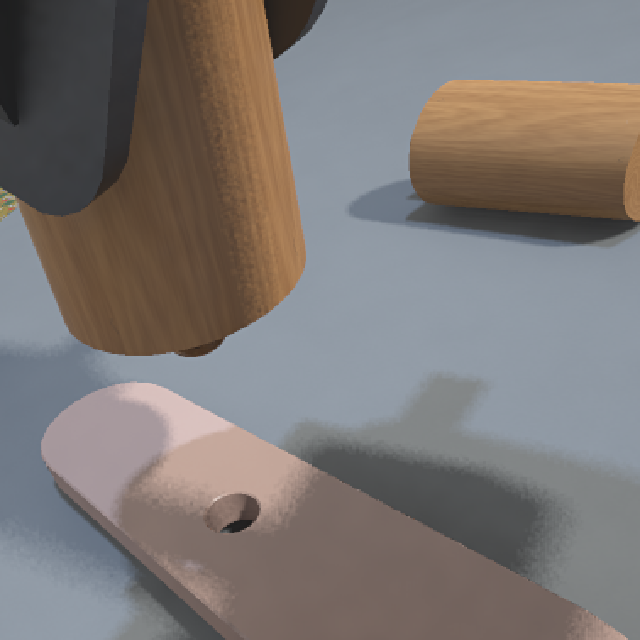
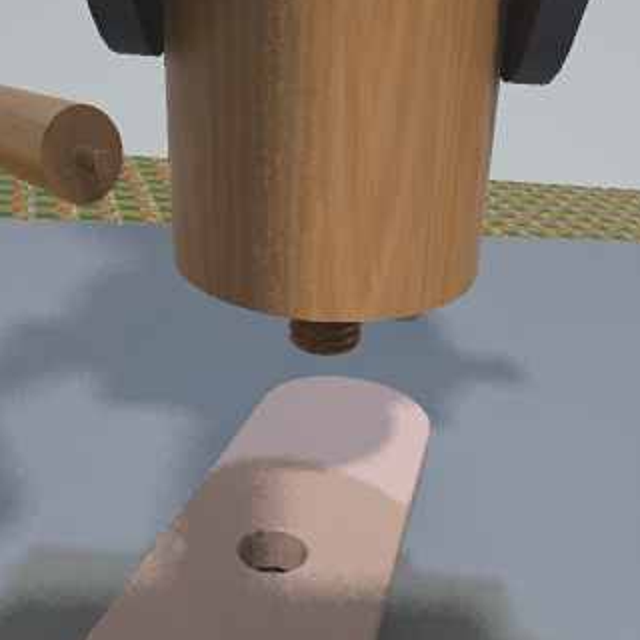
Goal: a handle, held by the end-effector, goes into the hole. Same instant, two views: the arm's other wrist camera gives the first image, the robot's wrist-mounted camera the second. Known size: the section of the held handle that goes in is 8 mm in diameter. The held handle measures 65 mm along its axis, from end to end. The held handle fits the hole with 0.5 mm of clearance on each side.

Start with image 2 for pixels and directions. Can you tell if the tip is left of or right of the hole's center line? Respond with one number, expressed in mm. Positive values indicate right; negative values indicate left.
+3.7
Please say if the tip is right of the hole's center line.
Yes
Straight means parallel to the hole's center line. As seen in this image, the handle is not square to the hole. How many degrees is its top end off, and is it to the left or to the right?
4 degrees, to the left
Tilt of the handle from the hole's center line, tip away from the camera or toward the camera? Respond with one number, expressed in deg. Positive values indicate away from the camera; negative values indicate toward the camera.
+5
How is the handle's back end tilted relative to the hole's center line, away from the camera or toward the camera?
Toward
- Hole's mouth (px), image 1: (231, 511)
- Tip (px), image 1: (198, 340)
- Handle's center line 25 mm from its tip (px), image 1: (146, 156)
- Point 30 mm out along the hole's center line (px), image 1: (180, 356)
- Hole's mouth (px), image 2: (273, 549)
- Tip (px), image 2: (324, 339)
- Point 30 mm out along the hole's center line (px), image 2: (291, 336)
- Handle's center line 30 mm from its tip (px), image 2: (335, 35)
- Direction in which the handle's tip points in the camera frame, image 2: [-0.08, 0.80, 0.60]
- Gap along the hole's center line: 30.2 mm
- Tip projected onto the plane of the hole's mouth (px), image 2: (301, 552)
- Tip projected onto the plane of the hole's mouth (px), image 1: (246, 497)
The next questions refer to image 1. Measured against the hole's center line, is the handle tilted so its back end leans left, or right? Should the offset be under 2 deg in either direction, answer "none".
none
